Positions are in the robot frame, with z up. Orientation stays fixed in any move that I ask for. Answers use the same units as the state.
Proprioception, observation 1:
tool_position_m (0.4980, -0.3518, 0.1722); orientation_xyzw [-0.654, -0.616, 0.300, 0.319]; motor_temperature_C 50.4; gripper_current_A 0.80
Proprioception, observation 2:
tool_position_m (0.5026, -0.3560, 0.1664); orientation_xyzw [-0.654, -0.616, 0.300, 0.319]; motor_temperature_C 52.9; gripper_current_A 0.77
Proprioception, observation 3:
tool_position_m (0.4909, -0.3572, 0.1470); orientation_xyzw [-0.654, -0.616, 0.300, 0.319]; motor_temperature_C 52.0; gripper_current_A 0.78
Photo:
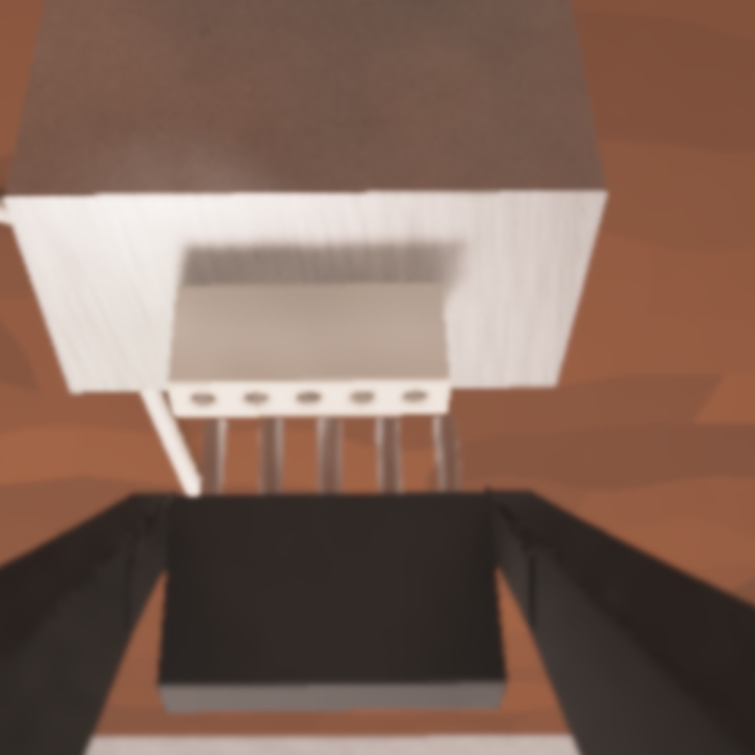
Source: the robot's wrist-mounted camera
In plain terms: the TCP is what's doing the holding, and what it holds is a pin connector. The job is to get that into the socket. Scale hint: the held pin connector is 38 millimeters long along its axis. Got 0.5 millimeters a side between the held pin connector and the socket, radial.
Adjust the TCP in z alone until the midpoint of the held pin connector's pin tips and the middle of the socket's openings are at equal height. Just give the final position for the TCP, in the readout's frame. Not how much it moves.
(0.4909, -0.3572, 0.1371)

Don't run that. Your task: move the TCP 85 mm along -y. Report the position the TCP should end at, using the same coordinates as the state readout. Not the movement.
(0.4909, -0.4422, 0.1470)
